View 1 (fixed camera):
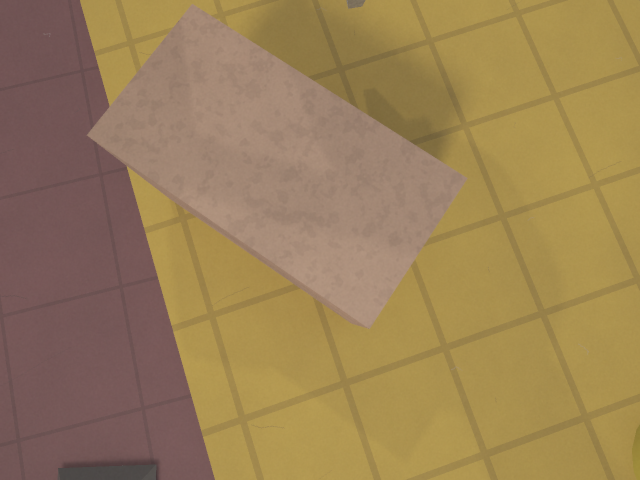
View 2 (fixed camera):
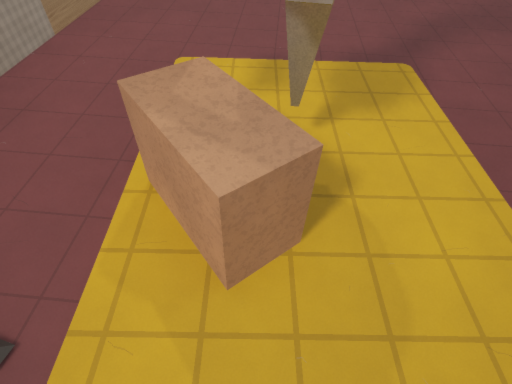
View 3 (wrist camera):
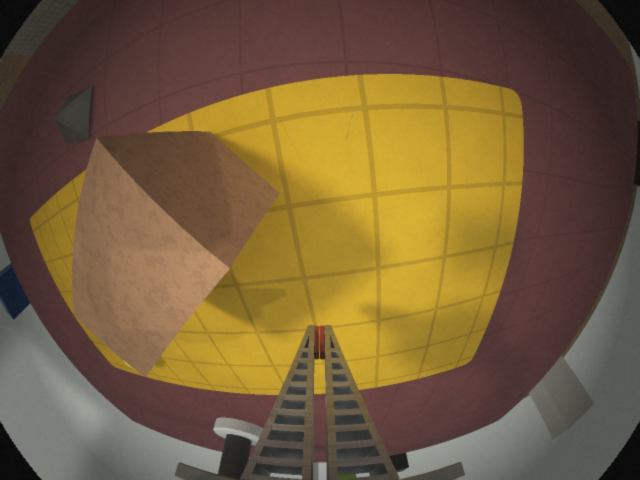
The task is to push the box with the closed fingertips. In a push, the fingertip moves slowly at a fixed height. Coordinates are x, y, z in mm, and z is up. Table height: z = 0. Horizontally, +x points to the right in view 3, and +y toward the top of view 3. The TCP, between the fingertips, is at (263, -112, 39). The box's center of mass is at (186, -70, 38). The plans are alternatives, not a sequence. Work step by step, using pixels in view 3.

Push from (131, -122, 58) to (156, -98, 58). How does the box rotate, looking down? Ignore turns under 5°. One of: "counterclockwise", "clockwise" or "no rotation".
Center of mass: (162, 254)
Path: (117, 336) to (123, 314)
Looking along the push, its line passes 1 mm left of the center of mass.
That leaves almost no lever to turn it.
Answer: no rotation

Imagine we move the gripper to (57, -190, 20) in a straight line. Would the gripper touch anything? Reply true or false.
Path of the gripper's tip: (319, 329) to (124, 343)
Height above the table: 39 mm to 20 mm
Nothing is in the way.
Answer: false

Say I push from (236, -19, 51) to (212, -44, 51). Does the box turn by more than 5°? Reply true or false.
Center of mass: (162, 254)
Path: (233, 129) to (179, 208)
The line of the push goes through the center of mass.
That leaves almost no lever to turn it.
Answer: false

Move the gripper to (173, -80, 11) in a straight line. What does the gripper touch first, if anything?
Path of the gripper's tip: (319, 329) to (175, 248)
Height above the table: 39 mm to 11 mm
After 46 mm, a finger hits the box at (167, 344).
Answer: The box

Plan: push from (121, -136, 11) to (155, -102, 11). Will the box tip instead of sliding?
Center of mass: (162, 254)
Path: (148, 307) to (164, 275)
The push is 11 mm up, and the edge of the base is 52 mm past the center of mass.
Tipping takes table friction over about 4.7, and most tables have less.
Answer: No
